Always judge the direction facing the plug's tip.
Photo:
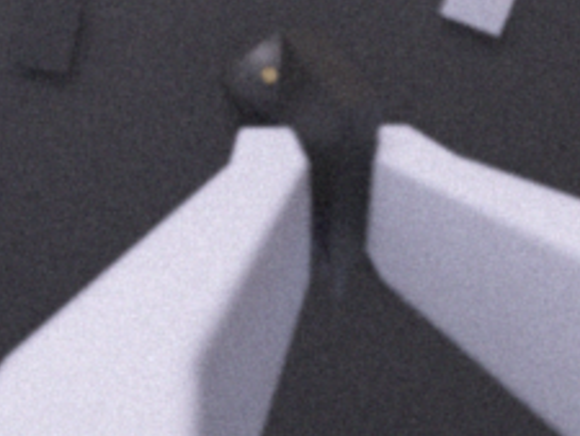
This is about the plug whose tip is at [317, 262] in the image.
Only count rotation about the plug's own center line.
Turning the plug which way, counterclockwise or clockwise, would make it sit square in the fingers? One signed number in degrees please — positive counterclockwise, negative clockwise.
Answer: 16.5
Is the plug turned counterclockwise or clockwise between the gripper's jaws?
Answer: clockwise
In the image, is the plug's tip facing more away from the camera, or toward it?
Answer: away
